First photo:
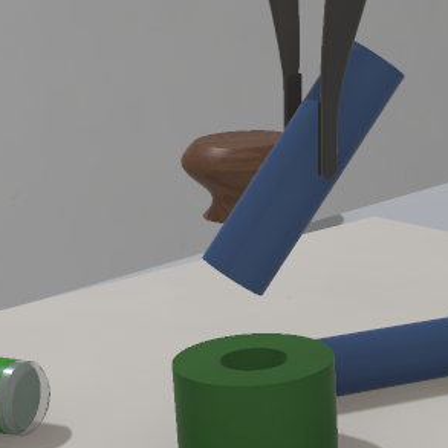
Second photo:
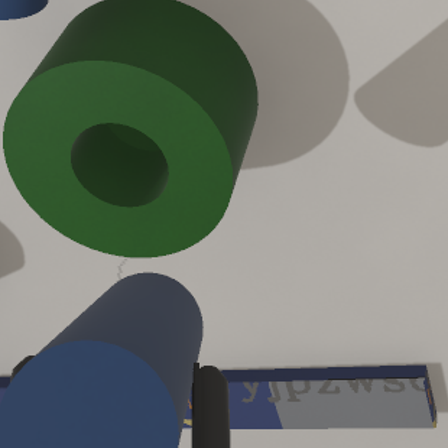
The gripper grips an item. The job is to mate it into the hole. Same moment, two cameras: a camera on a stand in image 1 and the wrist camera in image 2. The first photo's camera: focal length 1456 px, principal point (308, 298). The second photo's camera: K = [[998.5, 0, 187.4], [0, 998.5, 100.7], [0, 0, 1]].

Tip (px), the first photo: (232, 276)
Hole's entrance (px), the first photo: (254, 359)
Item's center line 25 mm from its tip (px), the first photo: (283, 196)
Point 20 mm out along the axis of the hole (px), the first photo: (250, 290)
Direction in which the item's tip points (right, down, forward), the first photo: [-0.55, 0.83, 0.07]
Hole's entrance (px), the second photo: (119, 166)
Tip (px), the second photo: (148, 328)
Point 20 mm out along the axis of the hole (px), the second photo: (86, 232)
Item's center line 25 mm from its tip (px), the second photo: (132, 355)
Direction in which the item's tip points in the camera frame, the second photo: [0.05, 0.07, 1.00]
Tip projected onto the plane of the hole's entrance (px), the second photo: (187, 222)
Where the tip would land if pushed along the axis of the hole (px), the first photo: (238, 380)

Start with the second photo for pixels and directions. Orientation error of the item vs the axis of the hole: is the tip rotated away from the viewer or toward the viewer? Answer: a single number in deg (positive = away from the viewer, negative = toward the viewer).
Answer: 37

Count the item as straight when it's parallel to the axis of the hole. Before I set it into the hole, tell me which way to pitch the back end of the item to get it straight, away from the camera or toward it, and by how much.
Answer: Away from the camera by 37°

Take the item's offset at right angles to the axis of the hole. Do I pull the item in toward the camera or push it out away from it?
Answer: Pull it in toward the camera, 6.2 mm.

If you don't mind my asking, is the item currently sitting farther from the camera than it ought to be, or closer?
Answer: farther

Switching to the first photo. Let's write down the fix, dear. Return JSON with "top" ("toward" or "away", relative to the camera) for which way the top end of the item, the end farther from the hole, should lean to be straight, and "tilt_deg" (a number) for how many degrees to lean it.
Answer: {"top": "toward", "tilt_deg": 9}

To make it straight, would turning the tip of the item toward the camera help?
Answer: No
